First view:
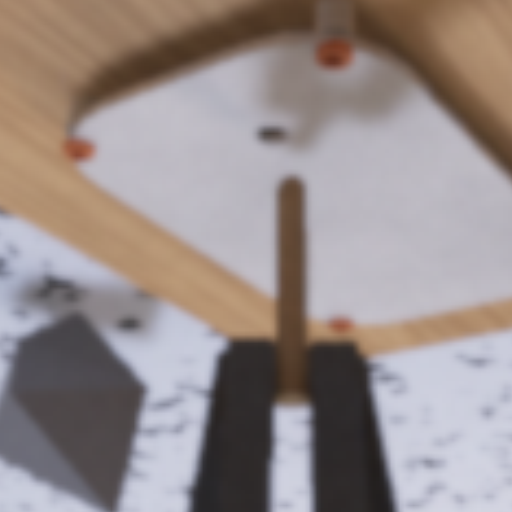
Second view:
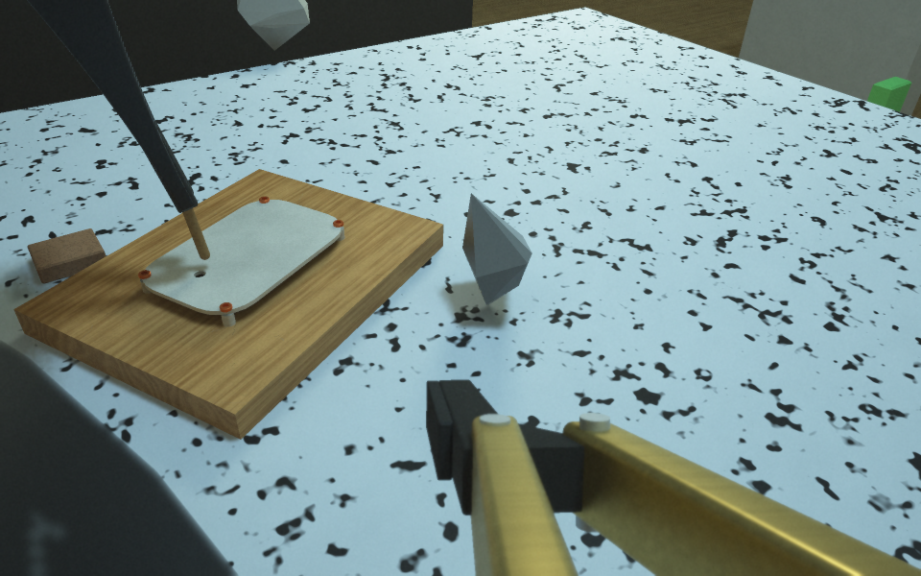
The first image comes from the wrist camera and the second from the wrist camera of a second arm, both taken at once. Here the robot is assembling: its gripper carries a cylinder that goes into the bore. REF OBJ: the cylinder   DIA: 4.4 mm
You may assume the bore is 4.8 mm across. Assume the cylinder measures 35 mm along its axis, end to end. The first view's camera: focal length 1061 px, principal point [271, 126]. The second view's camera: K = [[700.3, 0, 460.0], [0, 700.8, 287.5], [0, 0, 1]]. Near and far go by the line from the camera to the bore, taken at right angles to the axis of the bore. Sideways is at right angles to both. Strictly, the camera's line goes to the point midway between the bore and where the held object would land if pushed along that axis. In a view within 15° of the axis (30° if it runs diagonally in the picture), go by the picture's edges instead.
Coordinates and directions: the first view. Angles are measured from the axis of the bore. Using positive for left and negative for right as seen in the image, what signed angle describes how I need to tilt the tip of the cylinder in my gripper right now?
-2°
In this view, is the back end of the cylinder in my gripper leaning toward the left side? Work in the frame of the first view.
No
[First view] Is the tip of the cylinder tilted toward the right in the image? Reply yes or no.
no
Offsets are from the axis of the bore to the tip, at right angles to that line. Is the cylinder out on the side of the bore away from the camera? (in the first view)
Yes
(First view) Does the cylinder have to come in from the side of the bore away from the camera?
Yes
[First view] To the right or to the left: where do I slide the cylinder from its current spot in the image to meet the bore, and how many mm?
To the left, 3.2 mm
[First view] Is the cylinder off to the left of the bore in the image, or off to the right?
It's off to the right.
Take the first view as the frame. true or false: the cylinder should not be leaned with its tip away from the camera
true
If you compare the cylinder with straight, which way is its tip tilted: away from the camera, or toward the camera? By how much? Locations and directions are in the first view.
Away from the camera, 7 degrees
